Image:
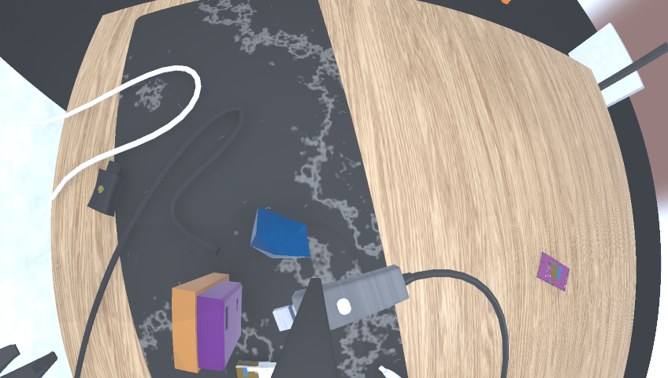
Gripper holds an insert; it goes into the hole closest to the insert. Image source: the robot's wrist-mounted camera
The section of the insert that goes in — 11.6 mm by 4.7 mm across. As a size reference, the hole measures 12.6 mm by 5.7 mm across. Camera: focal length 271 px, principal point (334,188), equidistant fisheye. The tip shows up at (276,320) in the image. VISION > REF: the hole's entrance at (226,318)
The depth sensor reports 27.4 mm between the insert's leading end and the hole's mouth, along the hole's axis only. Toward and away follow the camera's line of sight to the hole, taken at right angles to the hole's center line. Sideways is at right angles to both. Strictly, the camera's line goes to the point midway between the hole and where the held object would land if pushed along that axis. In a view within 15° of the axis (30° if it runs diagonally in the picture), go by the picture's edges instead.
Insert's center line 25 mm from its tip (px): (322,307)
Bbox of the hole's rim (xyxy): [225, 306, 227, 330]
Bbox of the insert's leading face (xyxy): [272, 309, 281, 330]
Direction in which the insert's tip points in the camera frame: [-0.95, 0.30, -0.07]
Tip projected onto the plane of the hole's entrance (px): (225,315)
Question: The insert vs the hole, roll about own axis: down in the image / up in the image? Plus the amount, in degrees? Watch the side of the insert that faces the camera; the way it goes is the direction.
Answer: 2° down
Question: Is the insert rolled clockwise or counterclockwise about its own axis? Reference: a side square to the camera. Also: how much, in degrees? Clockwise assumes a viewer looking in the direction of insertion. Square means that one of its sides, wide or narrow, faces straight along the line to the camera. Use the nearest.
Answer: 15° counterclockwise
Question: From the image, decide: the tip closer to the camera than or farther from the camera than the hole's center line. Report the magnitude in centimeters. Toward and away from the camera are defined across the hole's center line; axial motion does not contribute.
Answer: Can't tell exactly from this view: somewhere between 1.3 cm closer and 0.0 cm. A closer look or another angle would help.
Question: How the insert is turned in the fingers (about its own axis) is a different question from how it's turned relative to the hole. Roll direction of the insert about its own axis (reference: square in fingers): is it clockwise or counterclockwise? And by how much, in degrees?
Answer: 30° clockwise
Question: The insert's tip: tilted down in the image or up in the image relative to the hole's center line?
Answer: Down
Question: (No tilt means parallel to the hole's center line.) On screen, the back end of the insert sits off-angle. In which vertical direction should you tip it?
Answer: Down
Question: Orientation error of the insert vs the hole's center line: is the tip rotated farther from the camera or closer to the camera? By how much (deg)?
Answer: 16° farther
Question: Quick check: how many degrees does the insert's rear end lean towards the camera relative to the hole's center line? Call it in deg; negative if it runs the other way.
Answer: 16
